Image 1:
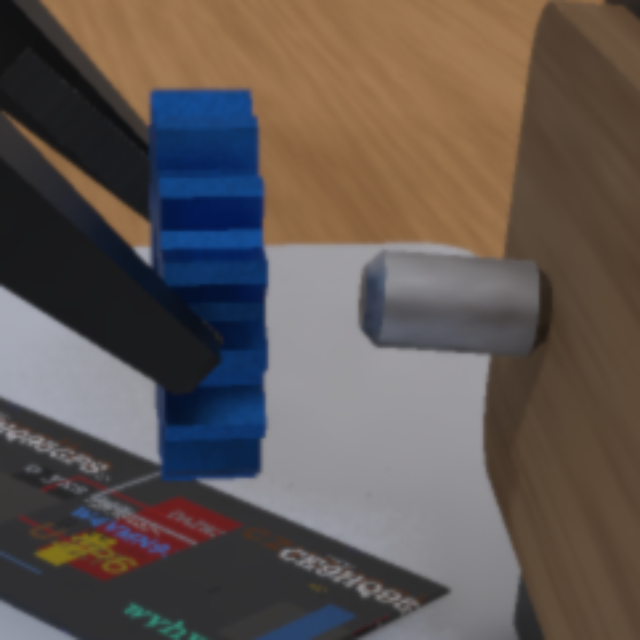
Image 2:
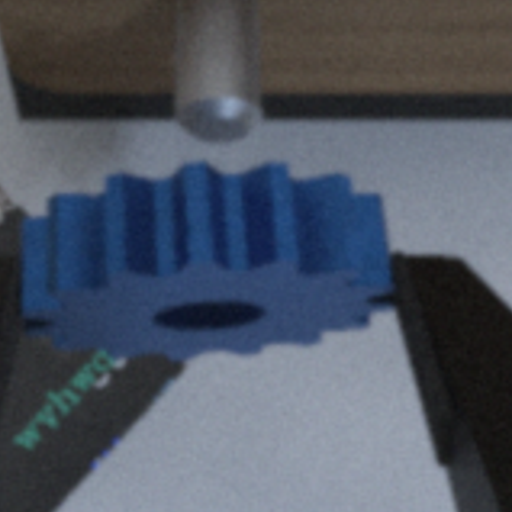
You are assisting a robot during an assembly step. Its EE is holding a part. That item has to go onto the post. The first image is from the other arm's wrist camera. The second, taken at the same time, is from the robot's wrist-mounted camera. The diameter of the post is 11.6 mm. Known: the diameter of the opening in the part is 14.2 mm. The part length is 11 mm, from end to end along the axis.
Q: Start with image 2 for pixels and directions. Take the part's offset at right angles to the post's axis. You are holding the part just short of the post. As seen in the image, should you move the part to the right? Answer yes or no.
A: Yes
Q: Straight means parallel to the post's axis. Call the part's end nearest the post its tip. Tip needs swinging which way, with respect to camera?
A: Away from the camera.
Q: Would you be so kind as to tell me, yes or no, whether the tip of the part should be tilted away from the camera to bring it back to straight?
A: Yes
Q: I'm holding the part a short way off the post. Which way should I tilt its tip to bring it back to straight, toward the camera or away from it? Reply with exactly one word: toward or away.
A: away
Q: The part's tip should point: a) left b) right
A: b
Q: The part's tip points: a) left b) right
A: a
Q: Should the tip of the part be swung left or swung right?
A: It should be swung right.
